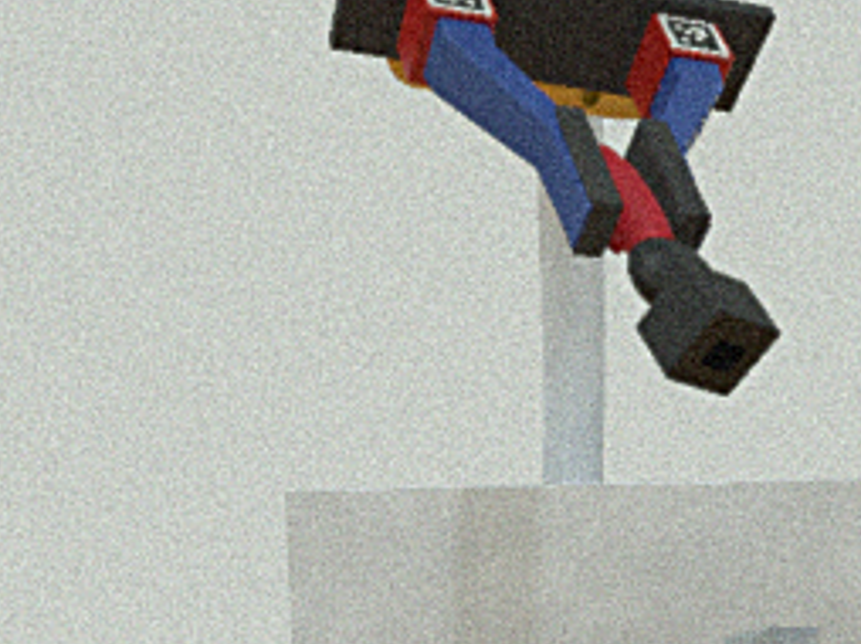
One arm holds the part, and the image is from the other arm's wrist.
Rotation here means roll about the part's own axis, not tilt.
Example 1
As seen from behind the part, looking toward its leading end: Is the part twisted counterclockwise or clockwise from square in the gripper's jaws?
Counterclockwise
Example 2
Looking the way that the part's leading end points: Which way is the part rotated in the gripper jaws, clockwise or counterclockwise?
Counterclockwise
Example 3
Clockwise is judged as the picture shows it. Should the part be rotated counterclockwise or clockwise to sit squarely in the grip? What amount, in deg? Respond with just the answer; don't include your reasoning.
Counterclockwise, 16°
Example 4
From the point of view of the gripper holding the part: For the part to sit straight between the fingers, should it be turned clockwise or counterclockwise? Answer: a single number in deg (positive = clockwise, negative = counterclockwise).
16
